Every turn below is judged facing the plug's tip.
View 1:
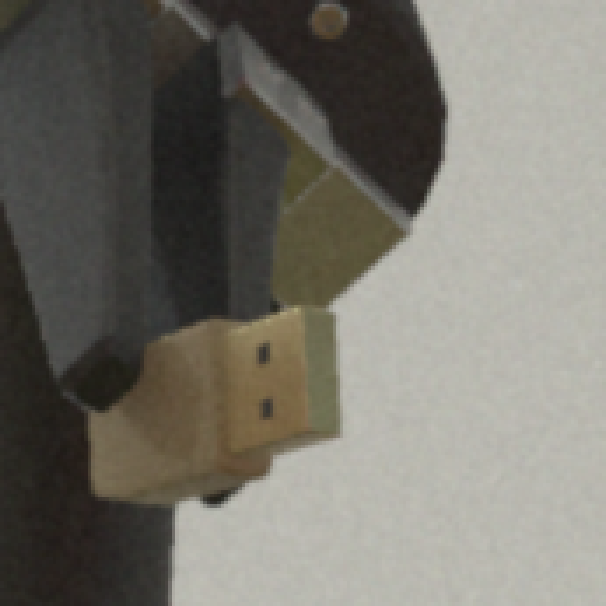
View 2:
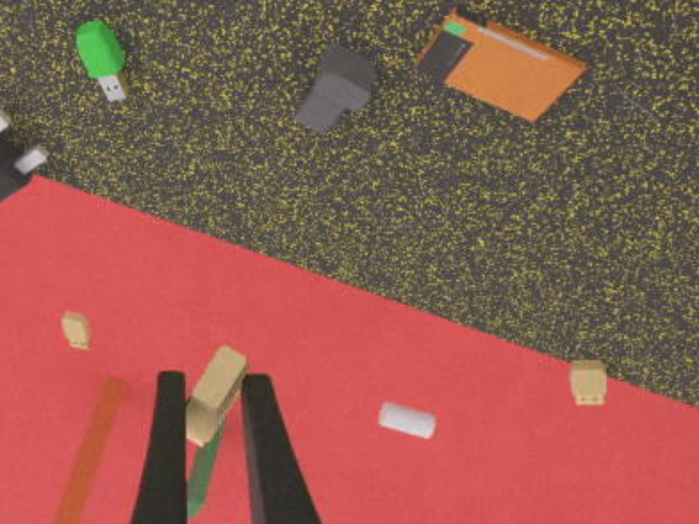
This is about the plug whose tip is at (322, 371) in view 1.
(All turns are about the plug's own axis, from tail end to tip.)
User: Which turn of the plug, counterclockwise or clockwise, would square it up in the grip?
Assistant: clockwise
